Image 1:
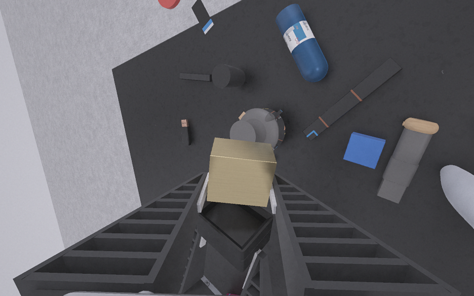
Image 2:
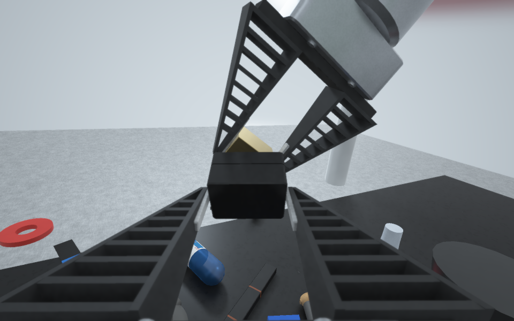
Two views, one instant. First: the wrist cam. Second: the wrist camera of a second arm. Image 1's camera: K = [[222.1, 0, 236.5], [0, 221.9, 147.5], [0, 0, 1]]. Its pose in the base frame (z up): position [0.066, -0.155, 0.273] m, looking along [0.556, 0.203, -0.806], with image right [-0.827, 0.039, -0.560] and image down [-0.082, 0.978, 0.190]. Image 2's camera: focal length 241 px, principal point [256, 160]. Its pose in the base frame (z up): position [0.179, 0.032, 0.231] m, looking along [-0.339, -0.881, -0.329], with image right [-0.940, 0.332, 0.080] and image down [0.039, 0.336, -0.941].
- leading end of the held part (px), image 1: [237, 191]
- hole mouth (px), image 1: [232, 213]
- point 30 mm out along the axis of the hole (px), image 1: [232, 176]
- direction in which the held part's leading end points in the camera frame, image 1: [-0.12, 0.89, 0.45]
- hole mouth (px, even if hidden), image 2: [248, 171]
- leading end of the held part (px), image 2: [247, 162]
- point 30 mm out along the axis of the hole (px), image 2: [249, 141]
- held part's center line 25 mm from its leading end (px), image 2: [247, 146]
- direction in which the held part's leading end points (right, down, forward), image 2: [0.05, 0.45, -0.89]
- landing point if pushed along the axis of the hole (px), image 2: [247, 176]
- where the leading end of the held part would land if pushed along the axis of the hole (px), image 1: [237, 207]

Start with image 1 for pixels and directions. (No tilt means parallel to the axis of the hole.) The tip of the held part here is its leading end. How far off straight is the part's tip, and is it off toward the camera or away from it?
11°, toward the camera

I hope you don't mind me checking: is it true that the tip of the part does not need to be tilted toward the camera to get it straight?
Yes

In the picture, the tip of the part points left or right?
left

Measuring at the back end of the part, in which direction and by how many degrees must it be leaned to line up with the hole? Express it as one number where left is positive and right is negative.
+7°

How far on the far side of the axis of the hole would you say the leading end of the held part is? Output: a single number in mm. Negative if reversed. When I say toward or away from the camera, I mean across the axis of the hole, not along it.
4.2

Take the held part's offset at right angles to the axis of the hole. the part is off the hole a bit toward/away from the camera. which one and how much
away, 4.2 mm

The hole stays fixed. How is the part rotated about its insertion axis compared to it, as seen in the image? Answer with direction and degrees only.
counterclockwise 40 degrees

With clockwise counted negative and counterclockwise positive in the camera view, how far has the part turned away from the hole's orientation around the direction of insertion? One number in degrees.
+40°

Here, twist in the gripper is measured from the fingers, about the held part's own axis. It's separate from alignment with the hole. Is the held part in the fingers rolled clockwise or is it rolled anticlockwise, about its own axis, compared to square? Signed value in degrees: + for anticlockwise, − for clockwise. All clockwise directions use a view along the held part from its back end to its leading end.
2

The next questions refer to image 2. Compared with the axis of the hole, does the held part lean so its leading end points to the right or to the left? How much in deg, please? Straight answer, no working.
right, 2°

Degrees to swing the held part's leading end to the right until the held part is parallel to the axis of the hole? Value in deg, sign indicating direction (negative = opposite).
-2
